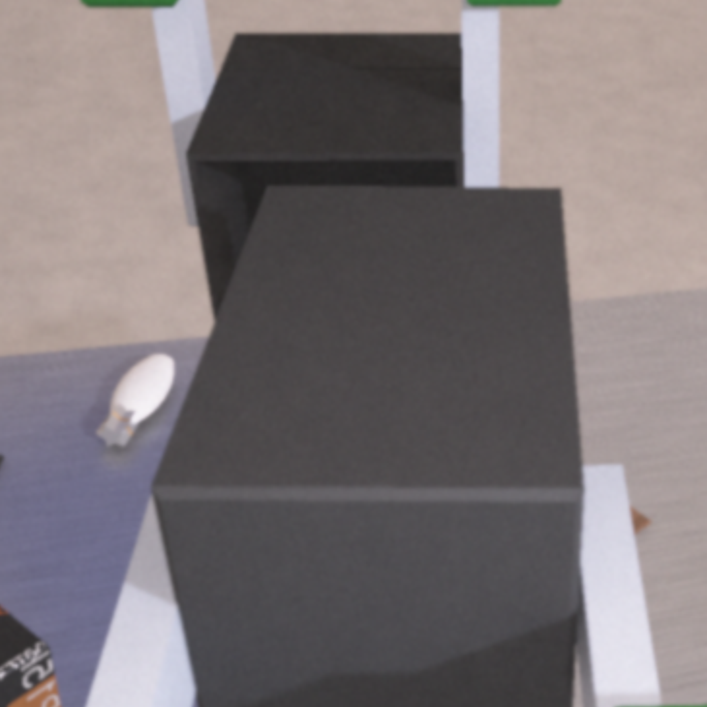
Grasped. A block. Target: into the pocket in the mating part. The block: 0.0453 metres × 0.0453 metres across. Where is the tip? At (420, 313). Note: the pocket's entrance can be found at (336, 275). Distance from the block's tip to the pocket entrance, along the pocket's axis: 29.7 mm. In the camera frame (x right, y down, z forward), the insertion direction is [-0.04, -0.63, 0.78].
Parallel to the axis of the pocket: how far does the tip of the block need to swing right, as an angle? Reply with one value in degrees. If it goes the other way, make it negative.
-2
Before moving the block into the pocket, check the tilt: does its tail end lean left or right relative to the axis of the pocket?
left
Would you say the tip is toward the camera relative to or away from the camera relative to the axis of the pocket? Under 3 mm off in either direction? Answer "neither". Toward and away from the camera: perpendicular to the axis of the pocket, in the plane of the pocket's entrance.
toward
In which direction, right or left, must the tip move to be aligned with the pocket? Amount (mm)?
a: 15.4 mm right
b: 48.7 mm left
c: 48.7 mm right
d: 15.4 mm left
d
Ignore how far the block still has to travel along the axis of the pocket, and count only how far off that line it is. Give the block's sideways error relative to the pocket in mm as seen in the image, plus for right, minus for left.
+15.4 mm
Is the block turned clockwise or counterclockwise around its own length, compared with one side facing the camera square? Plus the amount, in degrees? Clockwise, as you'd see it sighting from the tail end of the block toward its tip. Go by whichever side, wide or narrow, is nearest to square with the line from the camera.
counterclockwise, 8°
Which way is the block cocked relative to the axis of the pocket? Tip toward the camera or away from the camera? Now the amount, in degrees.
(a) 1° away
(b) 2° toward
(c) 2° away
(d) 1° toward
c
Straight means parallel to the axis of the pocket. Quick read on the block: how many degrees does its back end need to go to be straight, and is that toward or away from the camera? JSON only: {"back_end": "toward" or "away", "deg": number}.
{"back_end": "away", "deg": 2}
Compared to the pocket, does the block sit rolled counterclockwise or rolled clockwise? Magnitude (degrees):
0°
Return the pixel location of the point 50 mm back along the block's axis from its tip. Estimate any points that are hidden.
(398, 497)
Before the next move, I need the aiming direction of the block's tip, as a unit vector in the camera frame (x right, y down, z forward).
[-0.01, -0.60, 0.80]
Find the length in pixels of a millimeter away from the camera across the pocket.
4.6
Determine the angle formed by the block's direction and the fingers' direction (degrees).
3°
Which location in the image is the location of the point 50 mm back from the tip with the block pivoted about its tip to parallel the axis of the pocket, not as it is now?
(411, 507)
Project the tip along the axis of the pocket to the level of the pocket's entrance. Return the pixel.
(425, 228)
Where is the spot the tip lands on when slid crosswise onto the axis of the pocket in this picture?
(322, 362)
